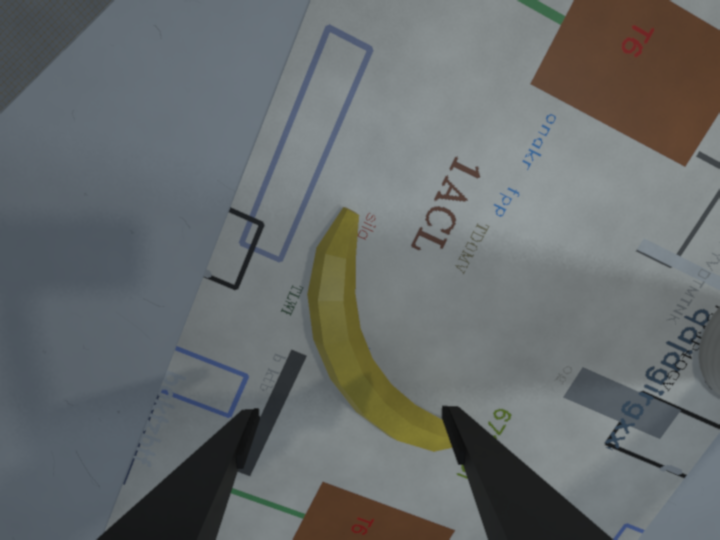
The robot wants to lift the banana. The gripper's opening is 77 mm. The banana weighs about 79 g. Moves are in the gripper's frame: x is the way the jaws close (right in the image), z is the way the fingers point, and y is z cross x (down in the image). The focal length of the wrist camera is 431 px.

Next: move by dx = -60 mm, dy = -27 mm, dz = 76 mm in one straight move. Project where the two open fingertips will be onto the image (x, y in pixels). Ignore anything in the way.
[178, 297] and [312, 296]

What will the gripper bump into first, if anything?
The banana

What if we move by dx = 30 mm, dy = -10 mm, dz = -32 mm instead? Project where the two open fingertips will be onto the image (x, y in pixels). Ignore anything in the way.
[325, 440] and [545, 436]

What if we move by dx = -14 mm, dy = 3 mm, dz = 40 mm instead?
[249, 373] and [398, 371]

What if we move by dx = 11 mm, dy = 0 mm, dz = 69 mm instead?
[302, 343] and [434, 342]

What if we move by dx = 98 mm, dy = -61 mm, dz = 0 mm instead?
[502, 271] and [696, 270]
